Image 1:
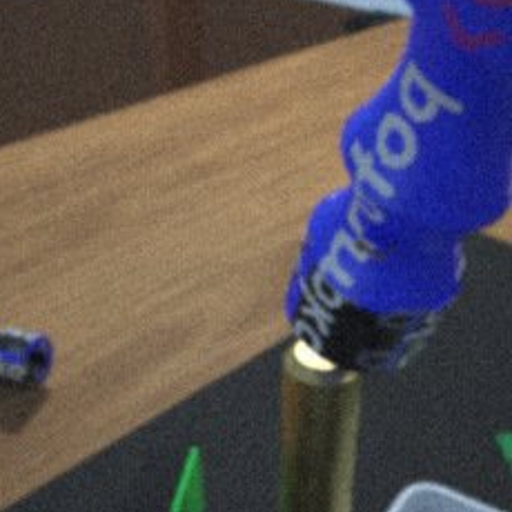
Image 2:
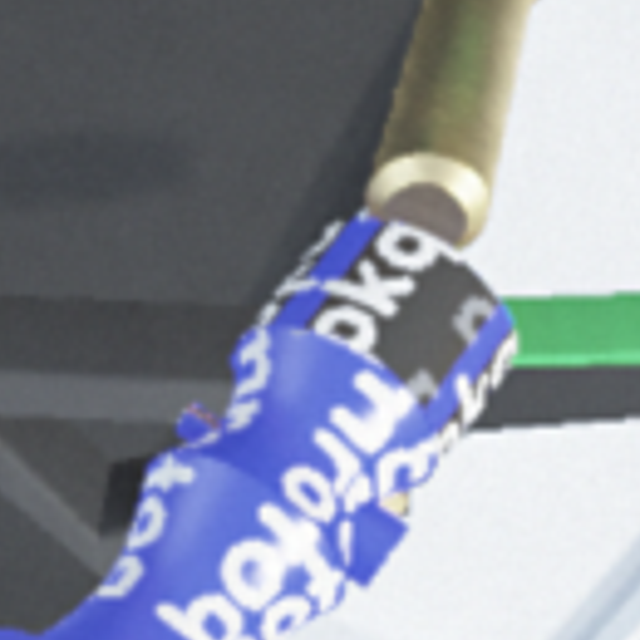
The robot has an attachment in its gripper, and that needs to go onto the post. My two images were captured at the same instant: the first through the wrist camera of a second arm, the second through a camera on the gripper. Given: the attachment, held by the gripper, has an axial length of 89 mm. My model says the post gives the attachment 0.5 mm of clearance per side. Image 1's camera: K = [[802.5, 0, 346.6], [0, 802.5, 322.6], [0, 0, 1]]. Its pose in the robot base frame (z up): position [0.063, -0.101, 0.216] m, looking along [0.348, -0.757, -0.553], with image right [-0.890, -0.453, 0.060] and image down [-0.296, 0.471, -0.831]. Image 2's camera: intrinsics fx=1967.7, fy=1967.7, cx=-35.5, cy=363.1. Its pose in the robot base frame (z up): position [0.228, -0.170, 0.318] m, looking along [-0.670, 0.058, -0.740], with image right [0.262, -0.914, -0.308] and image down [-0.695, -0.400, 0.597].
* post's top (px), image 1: (324, 351)
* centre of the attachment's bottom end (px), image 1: (357, 310)
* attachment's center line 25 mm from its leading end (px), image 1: (408, 205)
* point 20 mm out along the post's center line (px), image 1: (329, 243)
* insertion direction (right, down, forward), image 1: [-0.06, 0.83, 0.55]
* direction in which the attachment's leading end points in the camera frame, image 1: [-0.26, 0.54, 0.80]
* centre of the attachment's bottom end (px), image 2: (412, 302)
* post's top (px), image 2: (424, 218)
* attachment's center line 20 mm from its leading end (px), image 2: (314, 437)
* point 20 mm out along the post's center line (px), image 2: (397, 328)
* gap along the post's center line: 9 mm
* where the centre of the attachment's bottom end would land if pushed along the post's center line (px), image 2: (423, 256)
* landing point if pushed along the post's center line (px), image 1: (353, 354)

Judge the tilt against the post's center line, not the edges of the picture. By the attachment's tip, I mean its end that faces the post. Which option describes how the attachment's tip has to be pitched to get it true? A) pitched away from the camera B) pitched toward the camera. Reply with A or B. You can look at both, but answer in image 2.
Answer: A

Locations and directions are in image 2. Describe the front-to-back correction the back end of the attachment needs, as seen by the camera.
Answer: Leaning toward the camera

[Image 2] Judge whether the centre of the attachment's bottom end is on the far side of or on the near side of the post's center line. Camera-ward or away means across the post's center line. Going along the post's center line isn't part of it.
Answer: far side

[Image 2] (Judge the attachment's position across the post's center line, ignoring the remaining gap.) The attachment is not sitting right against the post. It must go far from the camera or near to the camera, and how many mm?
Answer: Near to the camera, by 5 mm.

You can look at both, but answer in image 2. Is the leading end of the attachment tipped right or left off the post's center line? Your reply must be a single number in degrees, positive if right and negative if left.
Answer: 18

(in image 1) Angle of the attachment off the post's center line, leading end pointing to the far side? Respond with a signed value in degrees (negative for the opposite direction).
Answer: 22

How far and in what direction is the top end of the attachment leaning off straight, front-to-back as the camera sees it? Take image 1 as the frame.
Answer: 22° toward the camera
